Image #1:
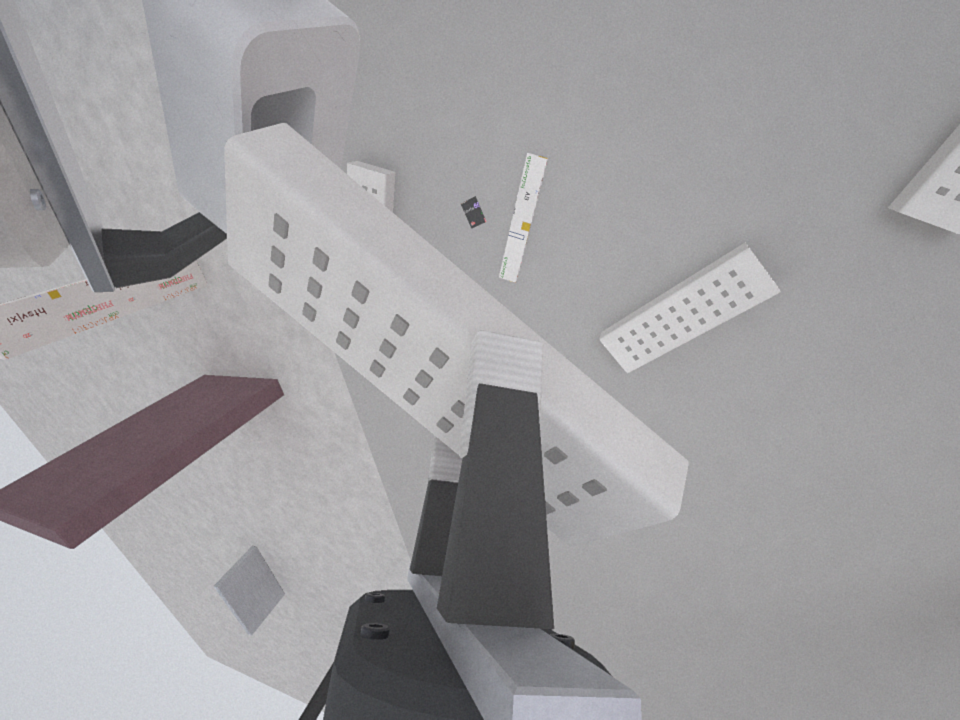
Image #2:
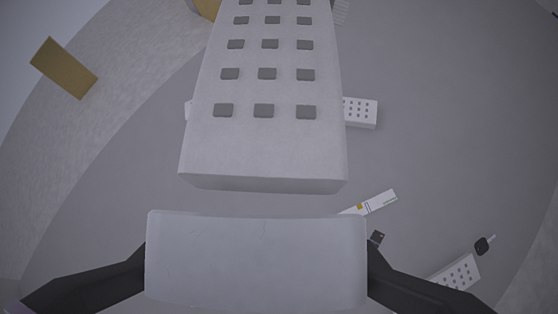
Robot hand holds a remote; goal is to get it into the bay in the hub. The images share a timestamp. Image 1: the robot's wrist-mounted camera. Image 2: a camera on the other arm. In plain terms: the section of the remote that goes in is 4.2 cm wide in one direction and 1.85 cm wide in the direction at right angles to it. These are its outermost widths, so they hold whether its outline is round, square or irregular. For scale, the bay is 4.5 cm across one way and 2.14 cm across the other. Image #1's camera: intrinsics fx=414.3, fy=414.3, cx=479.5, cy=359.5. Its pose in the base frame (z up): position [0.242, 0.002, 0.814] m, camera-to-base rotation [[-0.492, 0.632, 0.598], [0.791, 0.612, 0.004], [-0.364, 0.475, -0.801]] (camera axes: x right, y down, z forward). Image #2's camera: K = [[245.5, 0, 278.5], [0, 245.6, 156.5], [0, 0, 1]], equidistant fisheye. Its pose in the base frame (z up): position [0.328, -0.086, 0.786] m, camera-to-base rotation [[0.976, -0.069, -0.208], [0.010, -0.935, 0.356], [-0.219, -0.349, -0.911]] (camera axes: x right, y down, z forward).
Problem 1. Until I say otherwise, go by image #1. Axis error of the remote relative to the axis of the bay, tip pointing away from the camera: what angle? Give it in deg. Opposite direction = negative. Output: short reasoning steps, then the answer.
If it were straight, the remote would be seen about 56° from end-on
It's seen about 58° from end-on
Its back end leans 58 - 56 = 2° away from the camera, so its tip points toward the camera
Answer: -2

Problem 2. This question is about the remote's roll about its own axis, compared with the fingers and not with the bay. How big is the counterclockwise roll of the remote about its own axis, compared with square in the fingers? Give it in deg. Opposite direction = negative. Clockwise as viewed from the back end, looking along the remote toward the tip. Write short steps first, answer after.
Across its tip, its midline runs from [226, 213] to [283, 190]
Square in the fingers, that would run from [227, 220] to [283, 182]
So it's rolled about 17° clockwise
Answer: -17

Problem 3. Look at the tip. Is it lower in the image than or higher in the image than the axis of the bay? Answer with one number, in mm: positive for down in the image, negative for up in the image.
11.7

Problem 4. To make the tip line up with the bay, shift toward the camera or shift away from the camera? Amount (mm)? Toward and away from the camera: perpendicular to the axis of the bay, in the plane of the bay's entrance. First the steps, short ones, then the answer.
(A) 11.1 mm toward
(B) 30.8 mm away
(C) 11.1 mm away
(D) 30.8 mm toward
Image #1: tip at [256, 200], bay at [283, 168]
Image #2: tip at [262, 186], bay at [266, 219]
Let g be the gap along the axis, d the offset away from image #1's camera, and s the offset downward in image #1
s ≈ 11.7 mm
In image #1 it looks -0.6 mm out along the axis: 0.83 g + 0.56 d - 0.03 s = -0.6
In image #2 it looks -1.3 mm across the axis (right is positive): 0.78 d + 0.63 s = -1.3
Solving: g = 7.2 mm, d = -11.1 mm
Answer: C

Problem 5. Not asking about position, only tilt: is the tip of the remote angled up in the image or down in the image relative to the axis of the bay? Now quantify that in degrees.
up, 1 degree
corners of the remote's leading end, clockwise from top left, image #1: [223, 137], [290, 120], [278, 243], [227, 268]
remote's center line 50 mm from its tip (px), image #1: [400, 321]
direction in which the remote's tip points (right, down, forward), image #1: [-0.77, -0.64, -0.02]
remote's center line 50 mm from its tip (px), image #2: [272, 45]
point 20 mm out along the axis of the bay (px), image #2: [267, 159]
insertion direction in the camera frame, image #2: [0.00, 0.94, -0.34]
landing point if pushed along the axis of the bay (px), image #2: [261, 213]
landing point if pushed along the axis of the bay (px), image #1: [235, 184]
